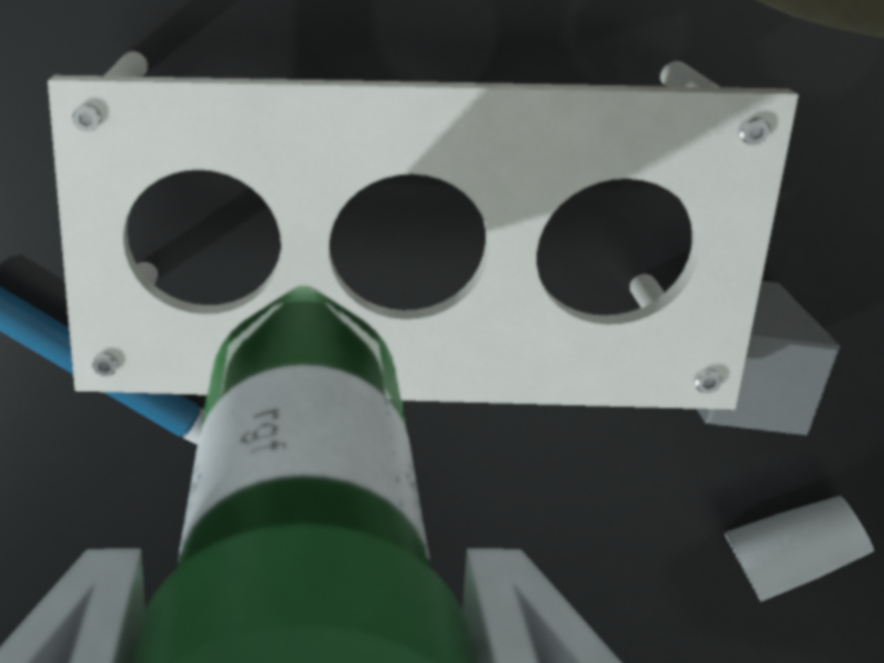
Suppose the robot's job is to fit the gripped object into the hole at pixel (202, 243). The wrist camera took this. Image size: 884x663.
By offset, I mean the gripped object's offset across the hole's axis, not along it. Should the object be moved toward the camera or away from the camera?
toward the camera
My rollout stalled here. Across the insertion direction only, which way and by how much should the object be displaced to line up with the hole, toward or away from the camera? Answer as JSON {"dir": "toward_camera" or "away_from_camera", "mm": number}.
{"dir": "toward_camera", "mm": 3.4}
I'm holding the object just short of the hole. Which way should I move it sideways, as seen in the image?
Left.
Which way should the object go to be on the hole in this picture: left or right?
left
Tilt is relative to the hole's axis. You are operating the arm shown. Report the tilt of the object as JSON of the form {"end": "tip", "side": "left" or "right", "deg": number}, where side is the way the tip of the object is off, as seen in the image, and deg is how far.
{"end": "tip", "side": "left", "deg": 2.0}
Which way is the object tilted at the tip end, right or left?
Left
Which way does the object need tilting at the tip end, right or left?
Right
